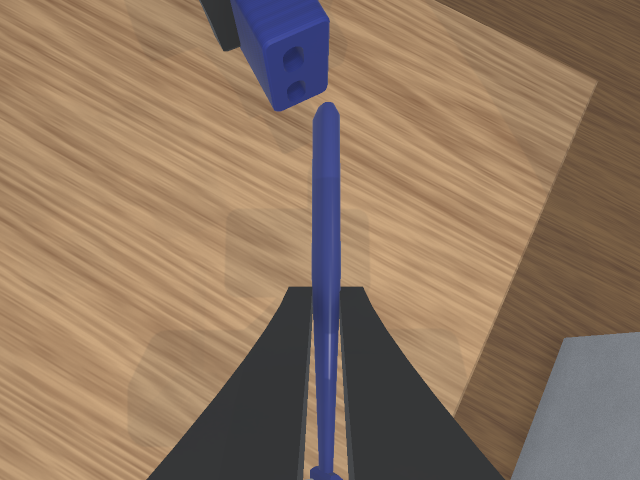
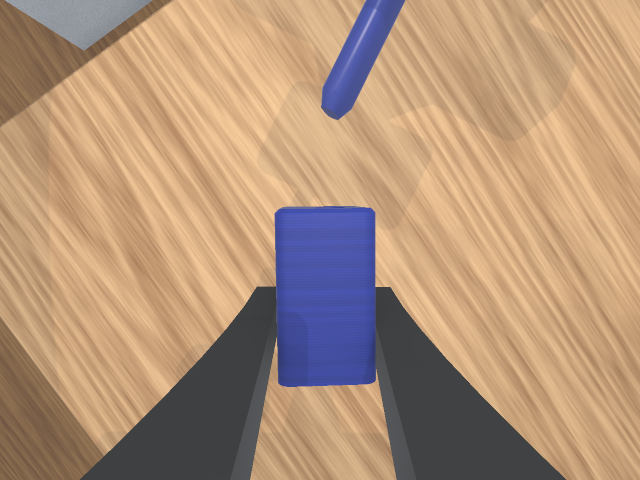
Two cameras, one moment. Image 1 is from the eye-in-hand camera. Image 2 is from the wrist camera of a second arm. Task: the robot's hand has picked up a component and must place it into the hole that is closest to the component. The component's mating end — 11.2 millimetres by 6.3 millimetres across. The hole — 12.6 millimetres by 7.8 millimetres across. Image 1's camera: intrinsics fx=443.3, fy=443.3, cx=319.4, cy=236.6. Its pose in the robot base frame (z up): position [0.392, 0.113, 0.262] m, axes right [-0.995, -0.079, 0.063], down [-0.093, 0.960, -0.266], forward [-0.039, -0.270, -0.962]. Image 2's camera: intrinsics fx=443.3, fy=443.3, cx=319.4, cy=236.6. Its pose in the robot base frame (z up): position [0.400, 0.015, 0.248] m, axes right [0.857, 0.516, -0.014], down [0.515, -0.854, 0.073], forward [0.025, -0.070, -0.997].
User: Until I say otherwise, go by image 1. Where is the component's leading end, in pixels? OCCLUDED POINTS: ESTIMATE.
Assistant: (325, 106)
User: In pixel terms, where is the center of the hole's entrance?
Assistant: (293, 59)
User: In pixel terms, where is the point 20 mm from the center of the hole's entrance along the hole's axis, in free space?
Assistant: (320, 106)
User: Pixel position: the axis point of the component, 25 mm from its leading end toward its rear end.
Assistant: (325, 181)
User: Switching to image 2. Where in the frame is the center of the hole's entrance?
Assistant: (330, 207)
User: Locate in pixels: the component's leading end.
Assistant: (330, 113)
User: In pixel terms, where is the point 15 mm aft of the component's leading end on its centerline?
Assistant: (357, 59)
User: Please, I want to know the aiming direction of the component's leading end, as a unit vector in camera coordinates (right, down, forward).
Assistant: [-0.44, 0.90, -0.01]
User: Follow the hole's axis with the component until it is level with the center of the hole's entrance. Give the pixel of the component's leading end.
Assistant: (331, 207)
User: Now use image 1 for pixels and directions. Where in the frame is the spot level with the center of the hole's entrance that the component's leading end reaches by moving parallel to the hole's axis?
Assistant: (293, 50)
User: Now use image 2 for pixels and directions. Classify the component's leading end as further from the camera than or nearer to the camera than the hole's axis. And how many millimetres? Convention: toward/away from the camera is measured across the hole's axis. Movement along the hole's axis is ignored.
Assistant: Nearer, 4.6 mm
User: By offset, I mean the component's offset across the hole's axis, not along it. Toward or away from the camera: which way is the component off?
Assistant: Toward the camera
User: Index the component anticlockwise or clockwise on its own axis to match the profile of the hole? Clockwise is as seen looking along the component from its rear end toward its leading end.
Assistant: Anticlockwise
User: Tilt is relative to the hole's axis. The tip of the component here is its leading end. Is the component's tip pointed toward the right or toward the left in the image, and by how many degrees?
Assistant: Toward the left, 27°
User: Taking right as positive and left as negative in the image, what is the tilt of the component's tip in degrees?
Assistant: -27°
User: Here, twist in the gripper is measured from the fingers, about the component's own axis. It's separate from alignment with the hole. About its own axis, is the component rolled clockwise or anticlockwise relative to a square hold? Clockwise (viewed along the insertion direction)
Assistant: Clockwise
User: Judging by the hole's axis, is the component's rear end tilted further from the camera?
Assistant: Yes
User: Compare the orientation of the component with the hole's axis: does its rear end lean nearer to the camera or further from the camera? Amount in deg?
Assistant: Further, 6 deg
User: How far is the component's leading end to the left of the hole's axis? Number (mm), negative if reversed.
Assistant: -0.1
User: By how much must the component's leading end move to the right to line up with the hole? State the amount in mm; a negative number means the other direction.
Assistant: -0.1
